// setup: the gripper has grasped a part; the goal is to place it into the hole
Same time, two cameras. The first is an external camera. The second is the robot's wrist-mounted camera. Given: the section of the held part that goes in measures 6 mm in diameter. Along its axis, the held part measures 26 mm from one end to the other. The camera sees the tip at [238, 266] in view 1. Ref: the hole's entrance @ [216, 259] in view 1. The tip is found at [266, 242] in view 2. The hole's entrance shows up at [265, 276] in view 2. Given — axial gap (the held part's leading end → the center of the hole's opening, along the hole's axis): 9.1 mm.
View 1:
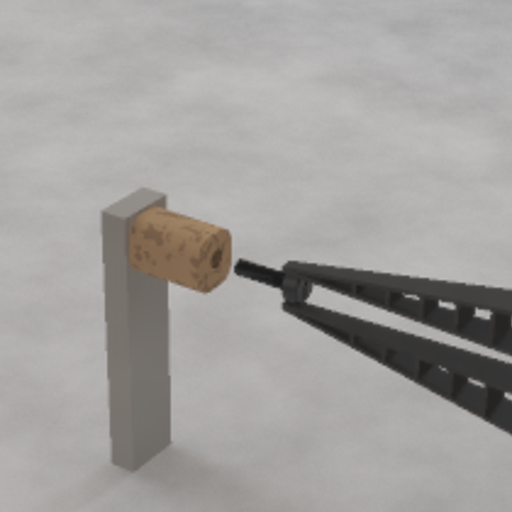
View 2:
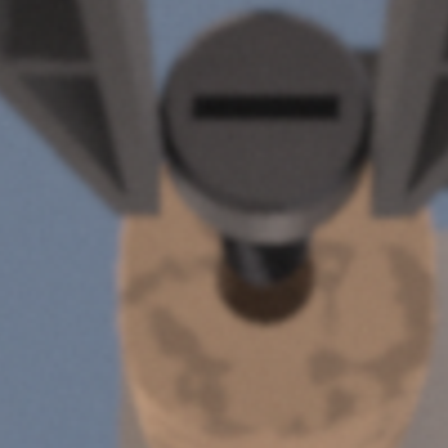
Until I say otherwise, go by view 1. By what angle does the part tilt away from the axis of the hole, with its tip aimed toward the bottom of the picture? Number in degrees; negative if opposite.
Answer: 0
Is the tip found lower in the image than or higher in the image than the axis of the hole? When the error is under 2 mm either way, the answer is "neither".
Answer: neither
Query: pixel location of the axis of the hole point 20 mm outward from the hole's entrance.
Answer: [266, 275]
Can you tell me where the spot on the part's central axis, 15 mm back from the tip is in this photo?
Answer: [276, 278]
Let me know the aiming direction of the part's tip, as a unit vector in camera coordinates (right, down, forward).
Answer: [-0.84, -0.30, 0.45]
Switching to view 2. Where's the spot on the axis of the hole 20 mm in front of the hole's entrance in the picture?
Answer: [266, 192]
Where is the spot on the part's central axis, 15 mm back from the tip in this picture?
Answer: [266, 171]
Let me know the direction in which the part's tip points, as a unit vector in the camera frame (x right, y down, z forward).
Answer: [0.00, 0.22, 0.97]
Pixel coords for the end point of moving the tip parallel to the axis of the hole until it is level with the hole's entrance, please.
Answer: [265, 277]
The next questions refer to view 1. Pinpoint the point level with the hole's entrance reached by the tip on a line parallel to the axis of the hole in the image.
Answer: [216, 259]
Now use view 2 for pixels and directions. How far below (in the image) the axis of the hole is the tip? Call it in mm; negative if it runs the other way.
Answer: 0.1
